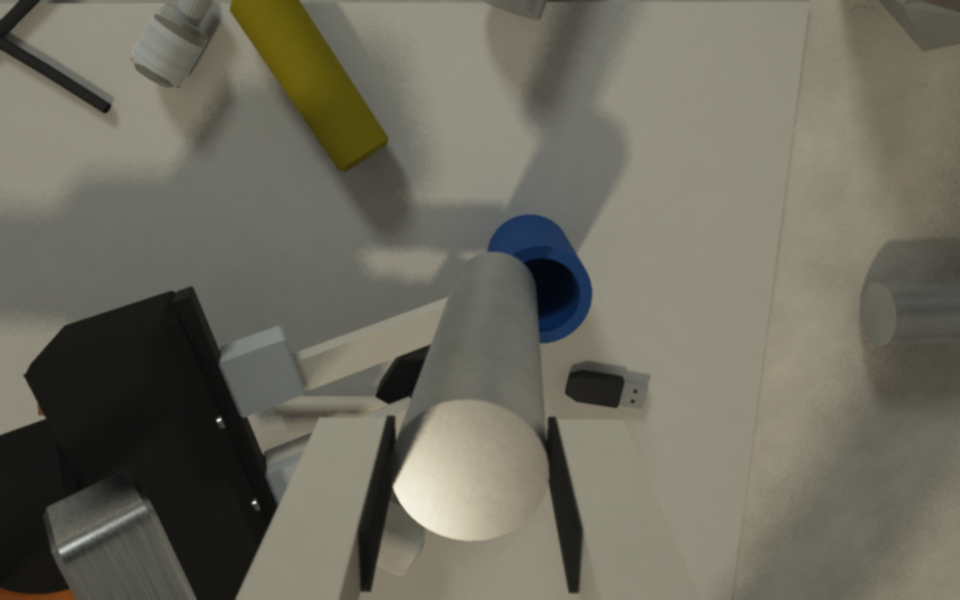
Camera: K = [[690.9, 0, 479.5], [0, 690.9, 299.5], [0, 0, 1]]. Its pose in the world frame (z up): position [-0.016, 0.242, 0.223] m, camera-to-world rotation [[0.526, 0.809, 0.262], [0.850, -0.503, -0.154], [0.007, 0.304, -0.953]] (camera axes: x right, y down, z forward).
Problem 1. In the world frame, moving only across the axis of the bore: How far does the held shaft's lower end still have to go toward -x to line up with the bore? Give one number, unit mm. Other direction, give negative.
-14.9
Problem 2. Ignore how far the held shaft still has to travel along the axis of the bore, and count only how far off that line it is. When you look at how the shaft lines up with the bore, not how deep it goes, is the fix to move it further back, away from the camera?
Yes
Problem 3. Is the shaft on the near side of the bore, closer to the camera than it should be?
Yes
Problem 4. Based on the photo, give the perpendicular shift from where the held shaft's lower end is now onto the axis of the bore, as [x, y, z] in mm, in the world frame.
[14.9, 11.5, 0.0]
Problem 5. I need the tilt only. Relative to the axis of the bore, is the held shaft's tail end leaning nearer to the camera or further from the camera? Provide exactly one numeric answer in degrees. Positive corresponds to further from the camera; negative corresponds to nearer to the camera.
-1.8
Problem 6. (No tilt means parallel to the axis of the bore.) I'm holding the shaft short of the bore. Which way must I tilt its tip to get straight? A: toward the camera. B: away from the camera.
A
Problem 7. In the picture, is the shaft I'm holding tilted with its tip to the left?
No
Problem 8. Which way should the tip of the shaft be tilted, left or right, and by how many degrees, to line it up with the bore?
Left, 3.4 degrees
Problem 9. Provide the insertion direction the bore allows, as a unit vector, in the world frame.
[0.00, 0.00, -1.00]
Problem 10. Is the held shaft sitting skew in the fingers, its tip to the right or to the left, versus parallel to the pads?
right
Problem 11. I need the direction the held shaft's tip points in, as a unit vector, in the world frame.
[0.05, 0.05, -1.00]
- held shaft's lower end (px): (494, 292)
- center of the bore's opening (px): (541, 295)
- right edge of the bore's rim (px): (579, 288)
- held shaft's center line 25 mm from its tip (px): (491, 315)
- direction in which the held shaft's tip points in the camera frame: [0.06, -0.29, 0.96]
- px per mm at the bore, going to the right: 2.7
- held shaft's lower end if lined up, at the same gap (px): (545, 311)
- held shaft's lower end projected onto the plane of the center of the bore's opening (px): (492, 278)
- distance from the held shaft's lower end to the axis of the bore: 18.8 mm
